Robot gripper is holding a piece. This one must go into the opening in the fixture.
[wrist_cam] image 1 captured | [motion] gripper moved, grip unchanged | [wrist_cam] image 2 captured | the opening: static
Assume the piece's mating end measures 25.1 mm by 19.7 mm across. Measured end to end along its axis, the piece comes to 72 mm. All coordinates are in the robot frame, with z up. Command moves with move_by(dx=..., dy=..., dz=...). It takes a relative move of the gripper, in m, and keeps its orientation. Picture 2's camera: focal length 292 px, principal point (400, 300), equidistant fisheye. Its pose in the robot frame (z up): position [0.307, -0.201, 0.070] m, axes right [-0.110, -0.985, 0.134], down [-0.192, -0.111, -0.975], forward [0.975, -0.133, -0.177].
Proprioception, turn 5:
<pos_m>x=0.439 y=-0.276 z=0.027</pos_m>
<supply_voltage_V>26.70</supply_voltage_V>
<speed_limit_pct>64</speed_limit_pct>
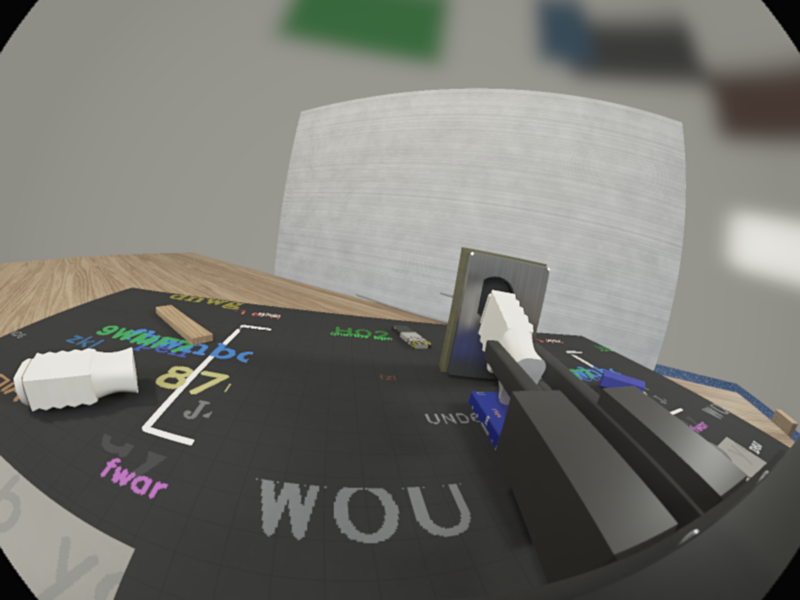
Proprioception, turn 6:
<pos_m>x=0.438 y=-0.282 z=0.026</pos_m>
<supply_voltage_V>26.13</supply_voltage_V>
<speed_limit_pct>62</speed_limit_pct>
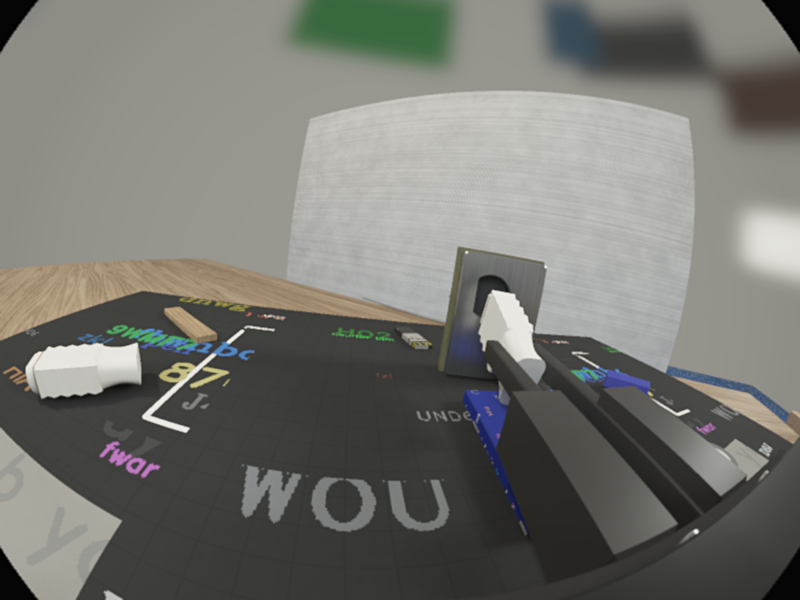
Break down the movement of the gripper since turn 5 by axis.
x=-0.001 y=-0.006 z=-0.001
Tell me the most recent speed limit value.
62%
